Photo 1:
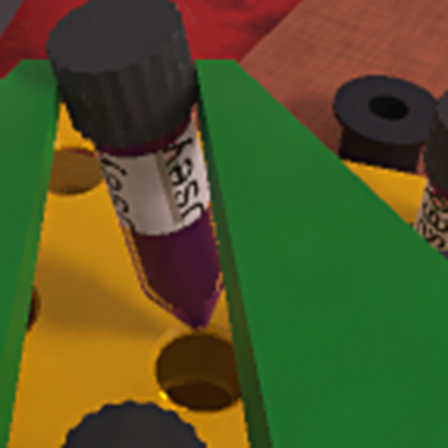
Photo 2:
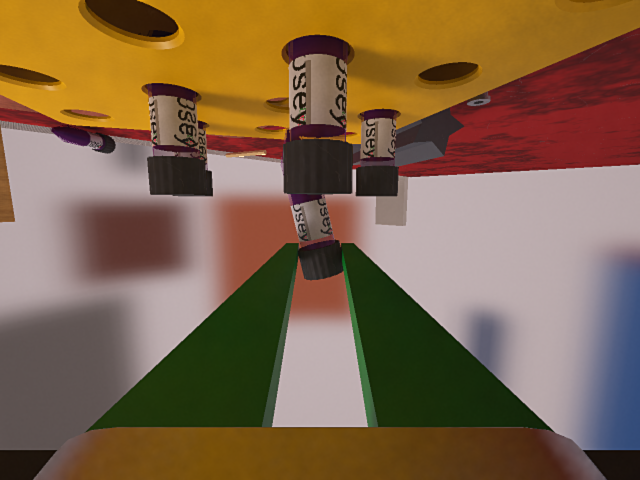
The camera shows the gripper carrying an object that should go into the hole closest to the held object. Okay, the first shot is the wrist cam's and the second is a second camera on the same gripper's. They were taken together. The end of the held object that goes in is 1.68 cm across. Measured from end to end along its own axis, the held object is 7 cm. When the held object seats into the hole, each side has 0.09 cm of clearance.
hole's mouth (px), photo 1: [202, 365]
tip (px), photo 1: [198, 321]
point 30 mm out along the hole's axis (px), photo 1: [210, 262]
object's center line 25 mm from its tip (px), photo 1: [173, 234]
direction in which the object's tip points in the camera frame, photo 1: [0.23, 0.80, 0.56]
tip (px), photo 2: [290, 128]
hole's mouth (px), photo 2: [287, 106]
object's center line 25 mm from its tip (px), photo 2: [303, 182]
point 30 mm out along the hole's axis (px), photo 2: [288, 175]
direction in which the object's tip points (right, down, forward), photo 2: [-0.23, -0.96, -0.14]
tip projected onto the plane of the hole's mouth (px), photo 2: [290, 108]
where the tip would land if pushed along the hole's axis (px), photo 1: [196, 348]
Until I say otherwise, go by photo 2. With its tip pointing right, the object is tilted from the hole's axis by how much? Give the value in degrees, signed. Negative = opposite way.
-13
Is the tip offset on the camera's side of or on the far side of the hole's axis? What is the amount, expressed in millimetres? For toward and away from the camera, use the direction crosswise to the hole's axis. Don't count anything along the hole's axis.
3.9 mm to the far side
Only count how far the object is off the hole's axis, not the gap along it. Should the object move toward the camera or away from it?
toward
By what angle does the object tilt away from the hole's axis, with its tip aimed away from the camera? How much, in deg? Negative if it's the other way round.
+2
